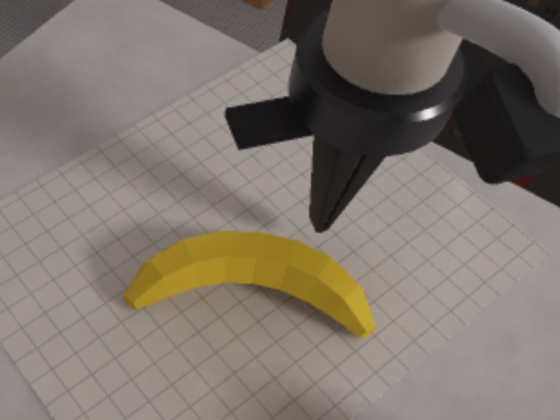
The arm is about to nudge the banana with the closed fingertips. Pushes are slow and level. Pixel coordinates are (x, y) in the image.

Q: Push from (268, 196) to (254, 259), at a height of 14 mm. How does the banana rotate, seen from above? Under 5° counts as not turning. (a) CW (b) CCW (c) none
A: c
